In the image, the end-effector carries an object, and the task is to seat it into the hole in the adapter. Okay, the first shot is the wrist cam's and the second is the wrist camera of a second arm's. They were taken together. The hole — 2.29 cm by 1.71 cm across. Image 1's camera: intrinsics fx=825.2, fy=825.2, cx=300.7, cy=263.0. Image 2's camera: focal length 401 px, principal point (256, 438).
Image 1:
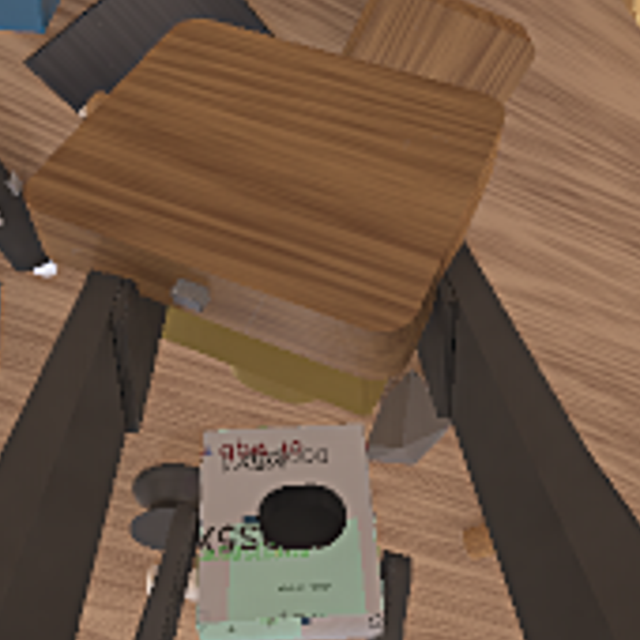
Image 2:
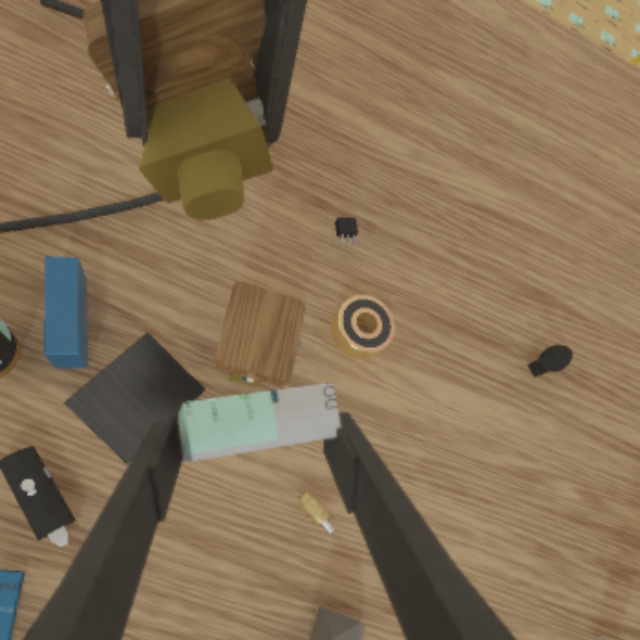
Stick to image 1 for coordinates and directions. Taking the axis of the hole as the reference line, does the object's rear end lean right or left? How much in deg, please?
0°

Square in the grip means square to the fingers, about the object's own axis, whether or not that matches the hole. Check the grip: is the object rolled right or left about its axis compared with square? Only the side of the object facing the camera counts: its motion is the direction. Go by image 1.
left

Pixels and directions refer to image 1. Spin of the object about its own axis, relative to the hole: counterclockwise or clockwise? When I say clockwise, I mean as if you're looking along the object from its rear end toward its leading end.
clockwise

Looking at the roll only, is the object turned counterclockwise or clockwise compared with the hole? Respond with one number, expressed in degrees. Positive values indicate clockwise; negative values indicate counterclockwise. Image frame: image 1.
27

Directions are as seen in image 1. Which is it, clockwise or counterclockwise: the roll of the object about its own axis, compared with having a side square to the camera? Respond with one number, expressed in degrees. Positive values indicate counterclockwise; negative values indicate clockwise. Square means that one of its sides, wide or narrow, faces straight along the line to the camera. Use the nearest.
-27

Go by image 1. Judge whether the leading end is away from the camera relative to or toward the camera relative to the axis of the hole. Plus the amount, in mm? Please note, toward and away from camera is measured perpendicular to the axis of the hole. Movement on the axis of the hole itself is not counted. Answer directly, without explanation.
toward, 1.0 mm

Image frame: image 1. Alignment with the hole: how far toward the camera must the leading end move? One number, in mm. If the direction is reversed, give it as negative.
-1.0

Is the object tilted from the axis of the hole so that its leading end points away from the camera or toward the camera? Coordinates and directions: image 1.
away

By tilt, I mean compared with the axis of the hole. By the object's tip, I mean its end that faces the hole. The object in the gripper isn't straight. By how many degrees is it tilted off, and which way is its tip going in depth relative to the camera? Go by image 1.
2°, tip away from the camera

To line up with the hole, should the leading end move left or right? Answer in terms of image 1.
right

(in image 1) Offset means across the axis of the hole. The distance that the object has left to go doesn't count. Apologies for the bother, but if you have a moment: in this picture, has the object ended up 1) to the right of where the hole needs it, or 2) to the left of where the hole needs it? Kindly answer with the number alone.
2
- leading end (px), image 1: (284, 363)
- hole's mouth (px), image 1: (302, 516)
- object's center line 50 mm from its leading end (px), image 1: (275, 172)
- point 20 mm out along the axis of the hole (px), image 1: (300, 479)
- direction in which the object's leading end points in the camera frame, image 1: [0.01, 0.64, 0.77]
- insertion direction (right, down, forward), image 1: [0.01, 0.66, 0.75]
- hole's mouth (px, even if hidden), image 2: (253, 403)
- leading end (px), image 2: (214, 205)
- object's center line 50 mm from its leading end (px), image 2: (192, 61)
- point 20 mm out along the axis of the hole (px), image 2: (244, 346)
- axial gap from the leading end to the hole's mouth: 69.1 mm
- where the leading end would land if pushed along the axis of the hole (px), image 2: (247, 403)
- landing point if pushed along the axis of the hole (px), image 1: (292, 520)

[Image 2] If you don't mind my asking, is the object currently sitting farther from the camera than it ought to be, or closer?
closer

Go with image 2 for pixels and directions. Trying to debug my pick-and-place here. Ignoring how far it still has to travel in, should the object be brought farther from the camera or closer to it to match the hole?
Farther
